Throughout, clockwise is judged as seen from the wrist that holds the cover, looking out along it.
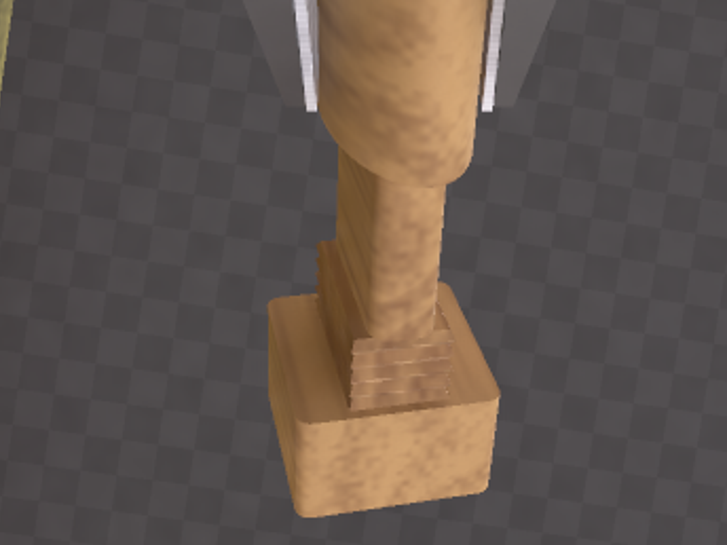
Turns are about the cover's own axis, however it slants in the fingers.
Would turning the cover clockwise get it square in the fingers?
yes
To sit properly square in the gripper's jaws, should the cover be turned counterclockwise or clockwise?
clockwise
